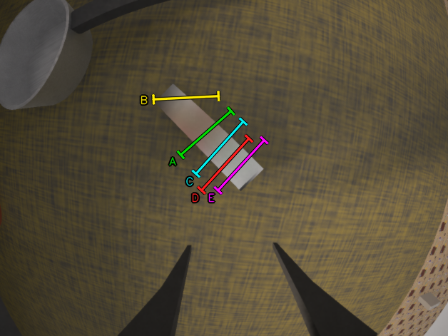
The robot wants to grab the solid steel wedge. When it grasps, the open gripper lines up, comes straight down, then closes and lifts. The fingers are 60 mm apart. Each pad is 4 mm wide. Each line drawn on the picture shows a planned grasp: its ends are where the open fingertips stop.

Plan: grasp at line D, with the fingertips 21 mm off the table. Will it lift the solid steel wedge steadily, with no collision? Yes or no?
Yes
